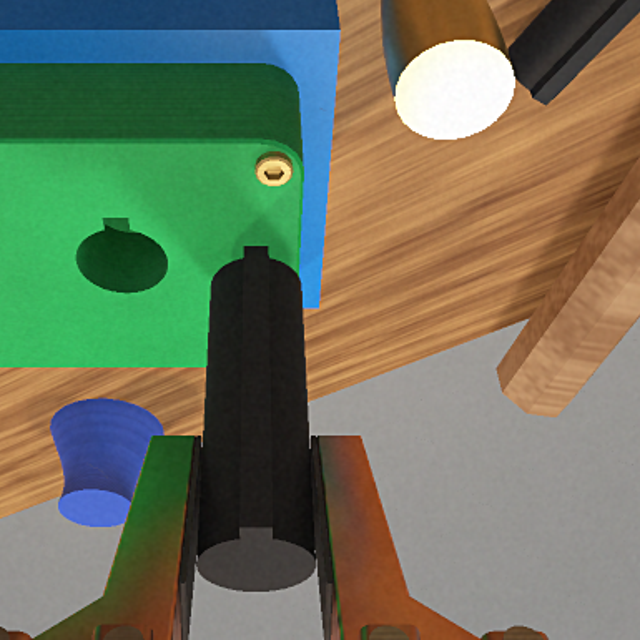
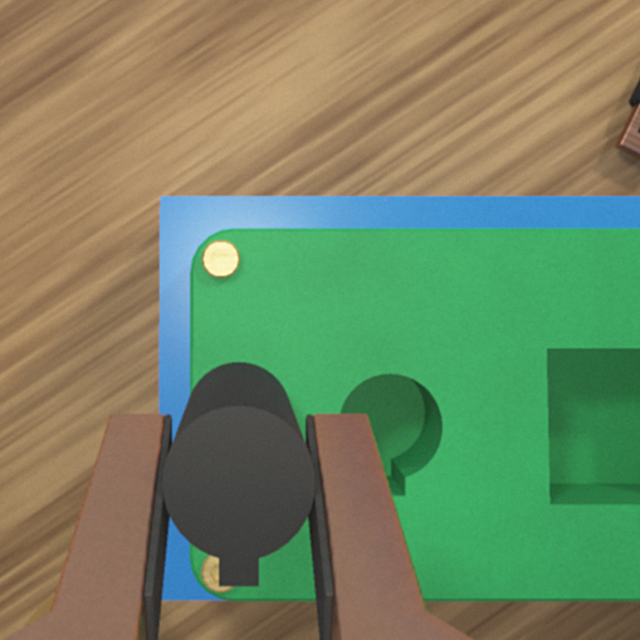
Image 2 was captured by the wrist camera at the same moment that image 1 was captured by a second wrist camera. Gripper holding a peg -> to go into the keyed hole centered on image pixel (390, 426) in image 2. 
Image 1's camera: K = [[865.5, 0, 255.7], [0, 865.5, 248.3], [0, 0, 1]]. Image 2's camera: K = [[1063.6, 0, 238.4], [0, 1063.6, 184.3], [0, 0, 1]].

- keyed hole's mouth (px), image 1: (122, 262)
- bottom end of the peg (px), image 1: (256, 288)
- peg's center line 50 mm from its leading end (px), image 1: (256, 526)
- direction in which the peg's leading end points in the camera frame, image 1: [0.00, -0.70, 0.71]
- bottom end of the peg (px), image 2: (238, 414)
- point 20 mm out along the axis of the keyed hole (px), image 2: (408, 445)
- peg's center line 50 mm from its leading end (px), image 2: (238, 472)
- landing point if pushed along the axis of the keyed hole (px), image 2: (238, 411)
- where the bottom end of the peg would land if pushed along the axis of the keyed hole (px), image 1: (256, 271)

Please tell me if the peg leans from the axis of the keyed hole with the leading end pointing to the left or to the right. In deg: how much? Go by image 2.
0 degrees

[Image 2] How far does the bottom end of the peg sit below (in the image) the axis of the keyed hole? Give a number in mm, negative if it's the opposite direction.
-3

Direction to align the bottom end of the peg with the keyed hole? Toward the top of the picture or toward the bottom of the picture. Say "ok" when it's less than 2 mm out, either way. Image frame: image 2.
down

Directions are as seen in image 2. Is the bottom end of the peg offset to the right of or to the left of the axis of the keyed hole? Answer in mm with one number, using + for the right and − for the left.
-26

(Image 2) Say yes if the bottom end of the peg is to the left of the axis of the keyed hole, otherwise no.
yes
